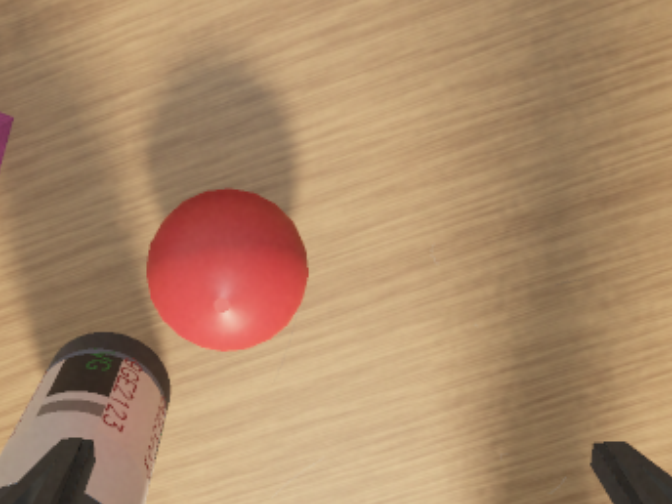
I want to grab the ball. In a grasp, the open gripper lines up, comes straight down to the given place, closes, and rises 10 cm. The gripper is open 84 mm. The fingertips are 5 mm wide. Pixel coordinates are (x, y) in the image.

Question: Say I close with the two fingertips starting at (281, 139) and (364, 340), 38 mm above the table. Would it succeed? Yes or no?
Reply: No
